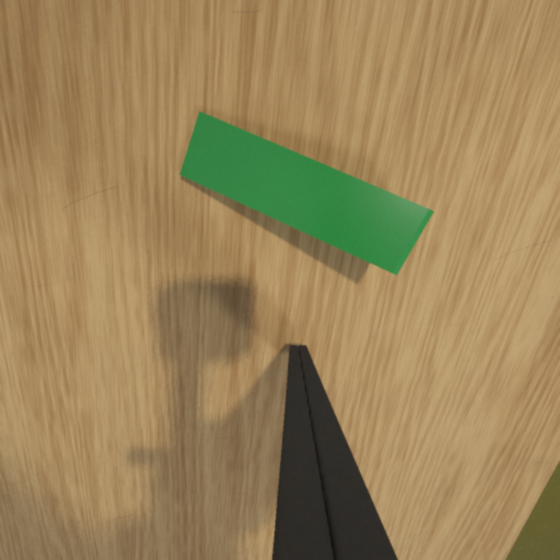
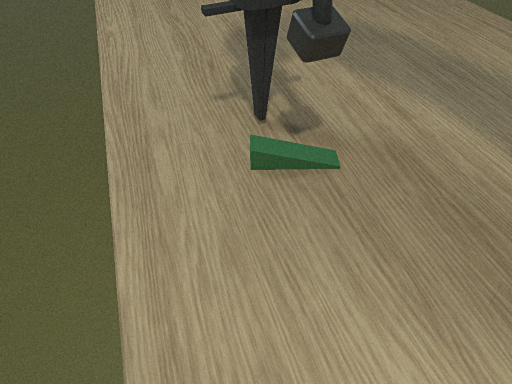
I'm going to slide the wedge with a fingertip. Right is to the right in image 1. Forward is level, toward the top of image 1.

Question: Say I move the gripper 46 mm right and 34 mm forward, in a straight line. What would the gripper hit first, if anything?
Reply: Nothing
